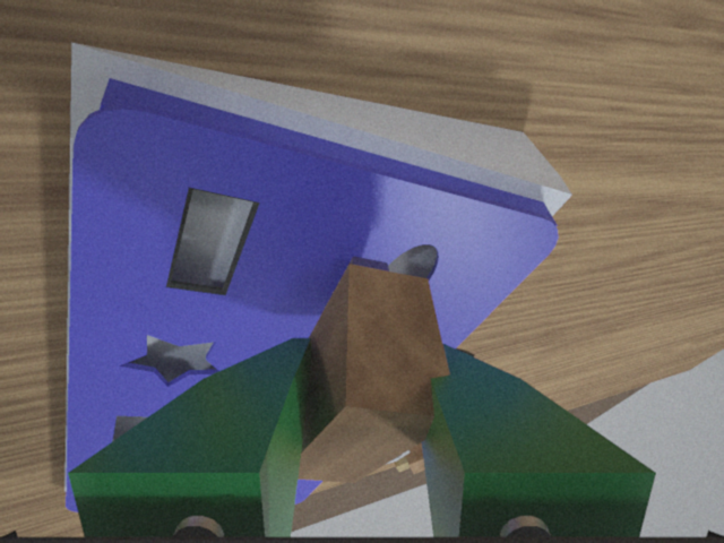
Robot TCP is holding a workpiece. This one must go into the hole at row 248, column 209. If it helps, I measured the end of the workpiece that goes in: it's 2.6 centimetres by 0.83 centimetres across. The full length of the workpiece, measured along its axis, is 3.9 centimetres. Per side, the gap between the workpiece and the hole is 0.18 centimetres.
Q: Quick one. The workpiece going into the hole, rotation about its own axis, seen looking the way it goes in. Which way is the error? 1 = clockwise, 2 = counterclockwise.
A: 2
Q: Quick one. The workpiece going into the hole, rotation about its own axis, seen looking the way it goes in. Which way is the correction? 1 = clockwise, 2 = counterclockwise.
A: 1
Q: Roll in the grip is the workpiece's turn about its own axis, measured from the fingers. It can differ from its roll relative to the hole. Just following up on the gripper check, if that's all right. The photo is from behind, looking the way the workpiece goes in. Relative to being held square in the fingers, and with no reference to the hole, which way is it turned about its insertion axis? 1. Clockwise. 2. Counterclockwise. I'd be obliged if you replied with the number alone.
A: 1
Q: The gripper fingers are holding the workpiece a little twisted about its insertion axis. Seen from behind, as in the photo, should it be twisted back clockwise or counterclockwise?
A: Counterclockwise
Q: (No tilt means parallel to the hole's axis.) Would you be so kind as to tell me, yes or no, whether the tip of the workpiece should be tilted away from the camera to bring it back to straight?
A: Yes
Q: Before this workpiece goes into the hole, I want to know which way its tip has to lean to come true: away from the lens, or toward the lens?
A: Away from the lens
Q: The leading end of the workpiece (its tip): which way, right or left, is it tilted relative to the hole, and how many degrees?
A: Right, 8°
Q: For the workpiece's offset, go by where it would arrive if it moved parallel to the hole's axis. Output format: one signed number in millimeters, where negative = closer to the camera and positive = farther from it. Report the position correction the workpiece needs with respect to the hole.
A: -12.3
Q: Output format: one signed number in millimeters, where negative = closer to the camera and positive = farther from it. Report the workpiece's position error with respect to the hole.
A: 12.3
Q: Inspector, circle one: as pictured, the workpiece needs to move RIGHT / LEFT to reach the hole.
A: Left
